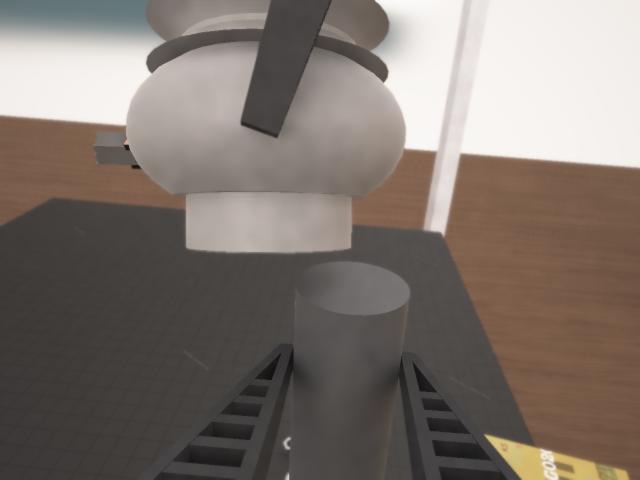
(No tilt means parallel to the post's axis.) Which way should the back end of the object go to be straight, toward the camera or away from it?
Toward the camera, by 20°.
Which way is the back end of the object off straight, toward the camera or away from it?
Away from the camera, by 20°.
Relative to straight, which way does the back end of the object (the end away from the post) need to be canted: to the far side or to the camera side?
Camera side
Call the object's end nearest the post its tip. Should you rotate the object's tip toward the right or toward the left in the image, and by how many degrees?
Toward the left, 2°
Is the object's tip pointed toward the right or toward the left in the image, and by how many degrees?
Toward the right, 2°
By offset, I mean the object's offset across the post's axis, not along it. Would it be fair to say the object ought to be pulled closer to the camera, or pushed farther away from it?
pulled
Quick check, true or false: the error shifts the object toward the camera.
False
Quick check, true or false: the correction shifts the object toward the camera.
True
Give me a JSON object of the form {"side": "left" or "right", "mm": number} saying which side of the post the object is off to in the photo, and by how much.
{"side": "left", "mm": 18.6}
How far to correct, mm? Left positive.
-18.6 mm
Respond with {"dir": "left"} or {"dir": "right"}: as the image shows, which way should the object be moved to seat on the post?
{"dir": "right"}
